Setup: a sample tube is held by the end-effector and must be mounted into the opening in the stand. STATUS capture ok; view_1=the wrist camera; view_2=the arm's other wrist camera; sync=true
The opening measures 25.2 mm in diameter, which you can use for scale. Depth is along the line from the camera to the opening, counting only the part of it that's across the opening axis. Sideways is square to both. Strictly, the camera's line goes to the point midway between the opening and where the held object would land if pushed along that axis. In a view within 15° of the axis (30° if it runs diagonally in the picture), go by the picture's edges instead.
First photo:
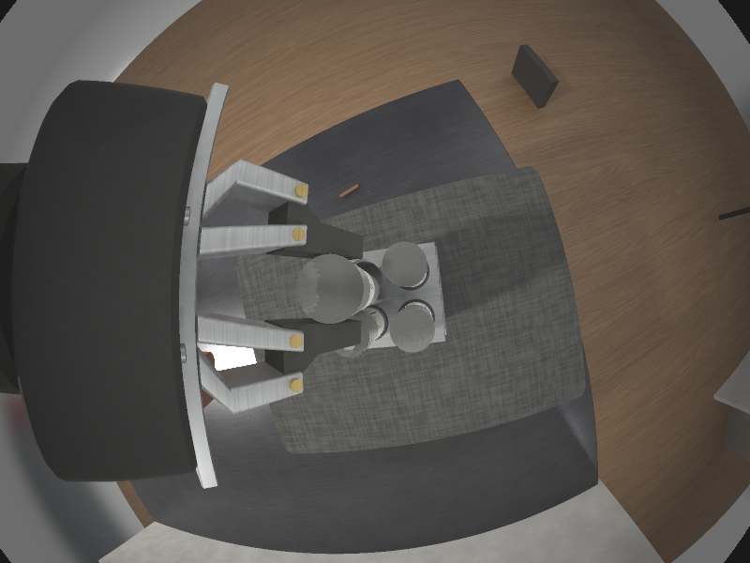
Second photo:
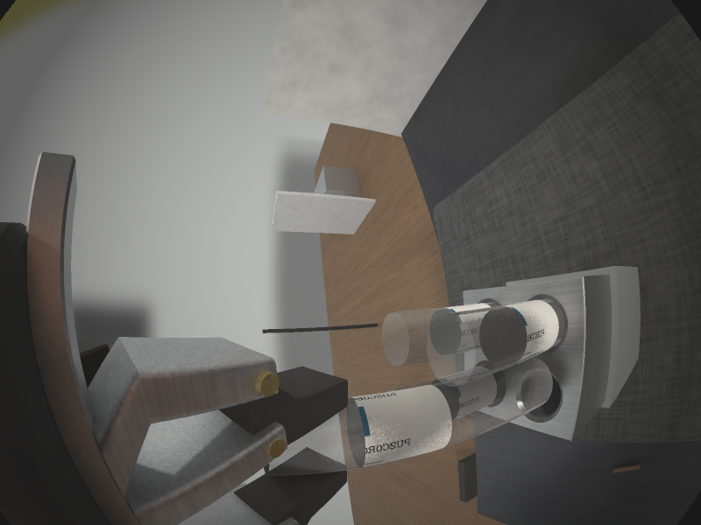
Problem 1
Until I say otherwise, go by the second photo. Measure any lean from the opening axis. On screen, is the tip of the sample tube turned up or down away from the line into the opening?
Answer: down
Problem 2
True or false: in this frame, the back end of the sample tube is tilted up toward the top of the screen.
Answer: True
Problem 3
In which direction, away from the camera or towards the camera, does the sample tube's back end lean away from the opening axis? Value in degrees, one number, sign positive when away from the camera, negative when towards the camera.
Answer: 5.0
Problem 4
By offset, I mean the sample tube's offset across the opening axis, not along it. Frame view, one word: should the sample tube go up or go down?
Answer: down
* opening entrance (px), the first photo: (364, 277)
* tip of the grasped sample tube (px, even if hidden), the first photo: (363, 289)
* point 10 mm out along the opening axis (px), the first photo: (361, 276)
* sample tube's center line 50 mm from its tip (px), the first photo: (354, 289)
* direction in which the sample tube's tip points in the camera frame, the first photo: [0.09, 0.02, 1.00]
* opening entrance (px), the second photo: (538, 396)
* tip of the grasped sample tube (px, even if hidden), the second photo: (533, 382)
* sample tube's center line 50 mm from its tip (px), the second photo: (449, 412)
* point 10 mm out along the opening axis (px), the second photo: (527, 402)
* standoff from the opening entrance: 7.4 mm
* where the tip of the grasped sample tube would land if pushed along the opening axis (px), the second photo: (540, 377)
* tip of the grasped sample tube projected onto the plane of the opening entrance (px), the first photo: (365, 289)
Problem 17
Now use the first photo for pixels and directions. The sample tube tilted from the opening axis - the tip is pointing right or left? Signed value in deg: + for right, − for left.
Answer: -6.5
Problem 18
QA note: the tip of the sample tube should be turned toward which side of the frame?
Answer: Right
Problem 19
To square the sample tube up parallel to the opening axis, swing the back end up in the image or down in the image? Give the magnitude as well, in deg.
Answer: down, 0.4°
